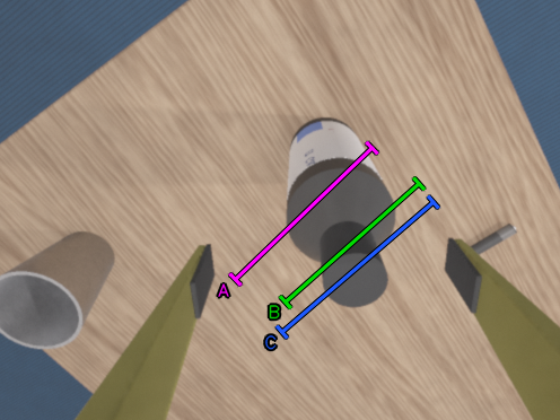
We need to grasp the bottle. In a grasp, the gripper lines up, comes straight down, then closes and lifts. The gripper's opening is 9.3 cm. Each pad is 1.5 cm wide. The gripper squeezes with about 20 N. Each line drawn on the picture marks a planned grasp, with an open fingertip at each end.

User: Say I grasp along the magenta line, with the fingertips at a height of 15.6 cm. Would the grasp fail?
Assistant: Yes
